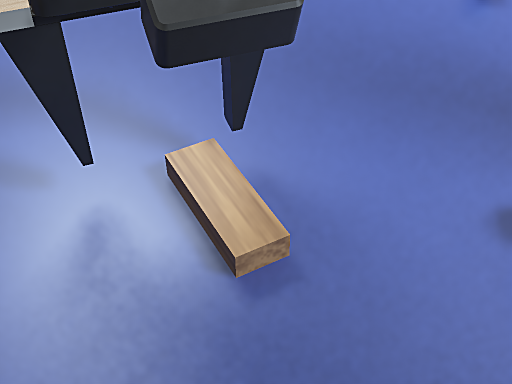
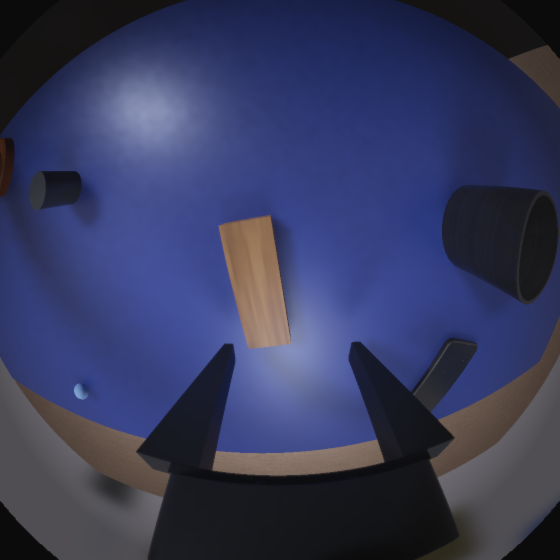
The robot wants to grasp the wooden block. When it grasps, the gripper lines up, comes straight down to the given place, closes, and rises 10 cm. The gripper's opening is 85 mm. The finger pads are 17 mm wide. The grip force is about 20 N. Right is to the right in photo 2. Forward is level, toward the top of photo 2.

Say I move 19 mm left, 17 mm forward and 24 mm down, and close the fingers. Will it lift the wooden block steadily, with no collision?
Yes
